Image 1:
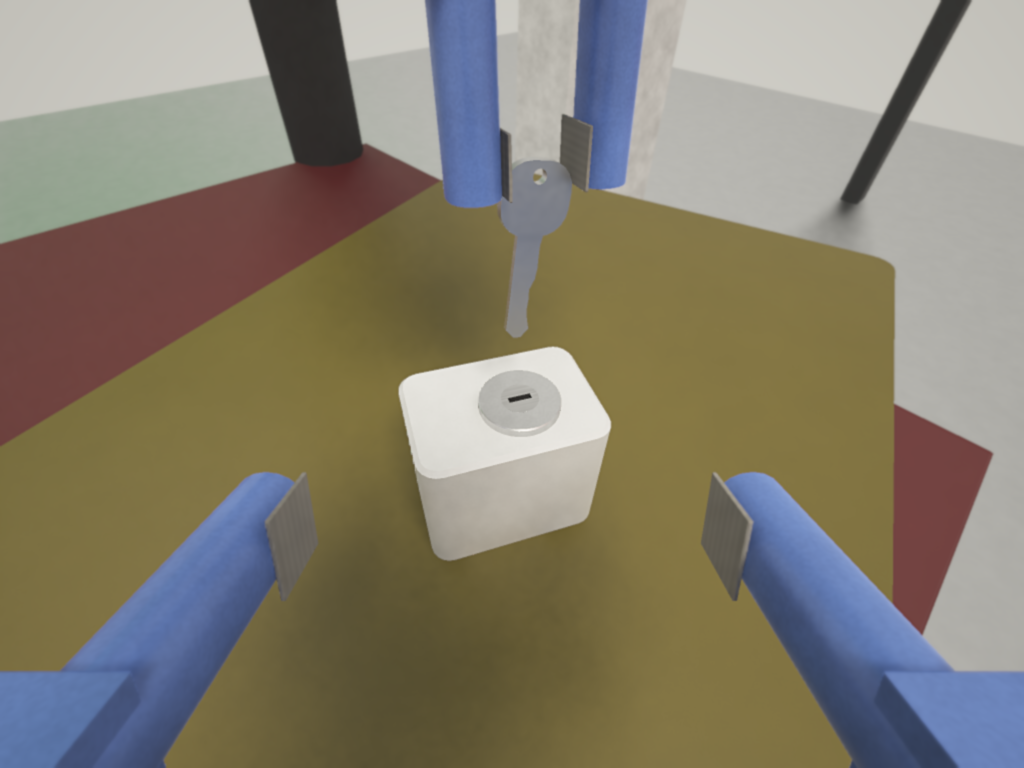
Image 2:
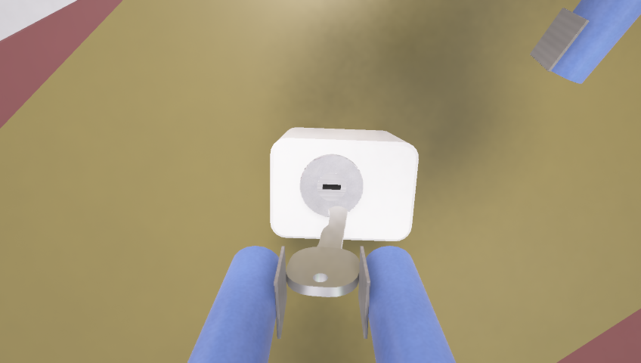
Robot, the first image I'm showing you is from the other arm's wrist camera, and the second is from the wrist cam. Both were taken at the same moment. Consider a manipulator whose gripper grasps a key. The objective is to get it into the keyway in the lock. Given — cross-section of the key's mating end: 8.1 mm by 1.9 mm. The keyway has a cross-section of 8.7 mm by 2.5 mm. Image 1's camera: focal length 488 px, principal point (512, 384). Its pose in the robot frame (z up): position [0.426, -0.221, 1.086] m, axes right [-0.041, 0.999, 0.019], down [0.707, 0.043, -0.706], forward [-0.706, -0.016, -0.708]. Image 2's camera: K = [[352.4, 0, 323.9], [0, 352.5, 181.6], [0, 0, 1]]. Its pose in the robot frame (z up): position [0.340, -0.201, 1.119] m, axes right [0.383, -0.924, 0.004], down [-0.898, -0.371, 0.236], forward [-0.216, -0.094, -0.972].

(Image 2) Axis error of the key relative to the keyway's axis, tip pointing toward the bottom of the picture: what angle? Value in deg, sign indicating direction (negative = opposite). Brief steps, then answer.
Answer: Tip at (338, 208)
50 mm back along its center line: (320, 282)
If it were straight, that would be at (346, 267)
The difference has a component of 16.4 px toward the bottom of the picture
At about 3.44 px/mm, that's 16.4 / 3.44 = 4.8 mm
Its back end leans asin(4.8 / 50) = 6° that way, so its tip points toward the top of the picture
=> -6

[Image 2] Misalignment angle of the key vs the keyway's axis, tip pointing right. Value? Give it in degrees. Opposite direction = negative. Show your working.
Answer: Tip at (338, 208)
50 mm back along its center line: (320, 282)
If it were straight, that would be at (346, 267)
The difference has a component of 25.6 px left
At about 3.78 px/mm, that's 25.6 / 3.78 = 6.8 mm
Its back end leans asin(6.8 / 50) = 8° that way, so its tip points right
=> 8

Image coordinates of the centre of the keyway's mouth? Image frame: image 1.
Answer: (519, 398)

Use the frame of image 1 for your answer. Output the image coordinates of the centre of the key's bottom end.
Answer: (515, 335)

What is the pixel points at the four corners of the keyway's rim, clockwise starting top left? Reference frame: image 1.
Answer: (507, 398), (529, 393), (532, 397), (509, 403)

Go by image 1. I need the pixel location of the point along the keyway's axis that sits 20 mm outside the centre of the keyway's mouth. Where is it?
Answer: (521, 357)

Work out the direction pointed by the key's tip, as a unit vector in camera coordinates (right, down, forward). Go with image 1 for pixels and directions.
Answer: [-0.11, 0.79, 0.60]

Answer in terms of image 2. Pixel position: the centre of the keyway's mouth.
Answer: (331, 187)

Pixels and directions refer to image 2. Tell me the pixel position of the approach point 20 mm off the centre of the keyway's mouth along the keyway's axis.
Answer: (332, 198)

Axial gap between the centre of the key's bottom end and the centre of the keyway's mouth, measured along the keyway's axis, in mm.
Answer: 28.9 mm

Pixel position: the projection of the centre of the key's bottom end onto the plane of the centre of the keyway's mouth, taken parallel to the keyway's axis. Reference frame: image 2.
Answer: (335, 189)

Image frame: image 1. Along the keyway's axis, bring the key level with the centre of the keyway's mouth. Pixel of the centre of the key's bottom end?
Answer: (513, 396)
